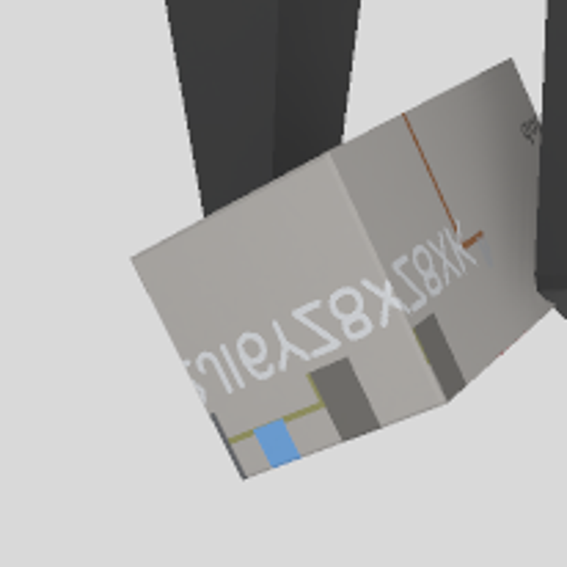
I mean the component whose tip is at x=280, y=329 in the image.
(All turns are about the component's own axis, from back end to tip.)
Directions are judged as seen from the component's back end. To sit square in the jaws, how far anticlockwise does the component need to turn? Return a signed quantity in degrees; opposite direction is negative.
20
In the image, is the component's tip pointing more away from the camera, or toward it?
toward
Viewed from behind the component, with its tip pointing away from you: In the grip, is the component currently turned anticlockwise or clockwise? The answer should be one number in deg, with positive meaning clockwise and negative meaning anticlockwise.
20
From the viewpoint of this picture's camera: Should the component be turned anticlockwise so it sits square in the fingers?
no
